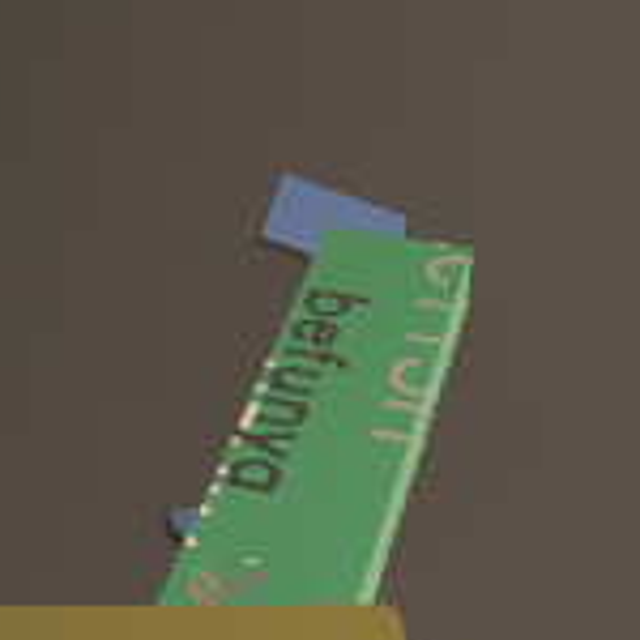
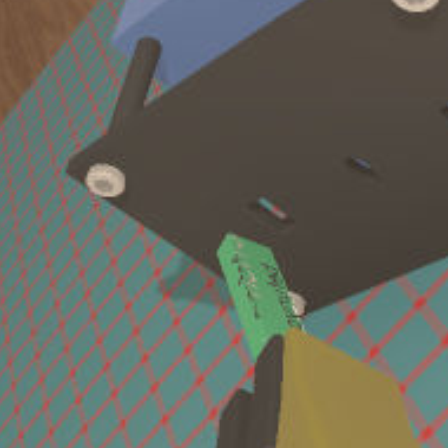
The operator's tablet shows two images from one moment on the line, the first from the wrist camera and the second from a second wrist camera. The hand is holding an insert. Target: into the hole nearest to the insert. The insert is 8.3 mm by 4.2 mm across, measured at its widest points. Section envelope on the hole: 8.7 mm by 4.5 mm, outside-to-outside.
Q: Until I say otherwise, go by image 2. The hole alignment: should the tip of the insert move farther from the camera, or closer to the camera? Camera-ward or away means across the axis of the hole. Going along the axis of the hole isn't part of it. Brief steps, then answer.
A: Tip at (243, 250), hole at (271, 216)
Gap along the axis ≈ 10.3 mm
Pushed straight in, it lands at (253, 203)
Its miss has a component of 10.1 px closer to the camera
Scale that way ≈ 3.49 px/mm
Offset = 10.1 / 3.49 = 2.9 mm
So: Farther
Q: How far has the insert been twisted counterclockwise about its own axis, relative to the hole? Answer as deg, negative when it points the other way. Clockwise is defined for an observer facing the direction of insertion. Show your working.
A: Across its tip, its midline runs from (237, 260) to (249, 240)
Matched to the hole, that would run from (235, 258) to (251, 241)
So it's rolled about 13° counterclockwise
So: 13
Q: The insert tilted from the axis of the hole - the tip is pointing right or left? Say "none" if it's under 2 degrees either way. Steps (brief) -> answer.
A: Tip at (243, 250)
20 mm back along its center line: (270, 320)
If it were straight, that would be at (223, 351)
The difference has a component of 40.3 px right
At about 6.39 px/mm, that's 40.3 / 6.39 = 6.3 mm
Its back end leans asin(6.3 / 20) = 18° that way, so its tip points left
So: Left
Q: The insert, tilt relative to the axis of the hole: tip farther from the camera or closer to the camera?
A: Farther
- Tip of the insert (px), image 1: (397, 267)
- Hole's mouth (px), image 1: (332, 228)
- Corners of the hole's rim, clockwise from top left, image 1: (279, 171), (409, 218), (384, 286), (255, 239)
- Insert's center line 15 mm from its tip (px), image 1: (338, 424)
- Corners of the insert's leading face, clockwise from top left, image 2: (228, 232), (270, 248), (257, 267), (216, 252)
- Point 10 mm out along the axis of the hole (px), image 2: (262, 262)
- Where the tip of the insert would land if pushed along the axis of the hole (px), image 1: (400, 255)
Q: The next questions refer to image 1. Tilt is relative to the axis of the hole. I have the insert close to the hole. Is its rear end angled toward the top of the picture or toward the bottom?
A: Bottom
